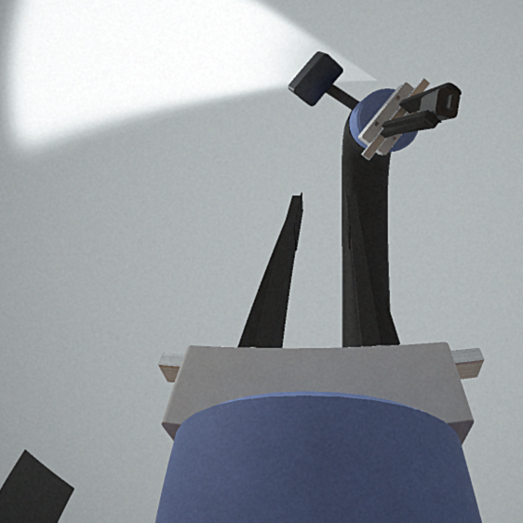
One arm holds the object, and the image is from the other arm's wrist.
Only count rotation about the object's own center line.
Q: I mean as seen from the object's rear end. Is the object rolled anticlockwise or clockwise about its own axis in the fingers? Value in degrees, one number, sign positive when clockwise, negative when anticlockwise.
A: 28.9
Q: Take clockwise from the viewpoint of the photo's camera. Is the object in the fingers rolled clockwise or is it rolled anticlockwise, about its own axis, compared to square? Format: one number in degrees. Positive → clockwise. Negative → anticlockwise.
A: -28.9
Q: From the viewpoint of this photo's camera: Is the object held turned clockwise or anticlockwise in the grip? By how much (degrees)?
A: 28.9° anticlockwise
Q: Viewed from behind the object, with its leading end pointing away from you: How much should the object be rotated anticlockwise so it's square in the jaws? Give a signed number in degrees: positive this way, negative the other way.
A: 28.9
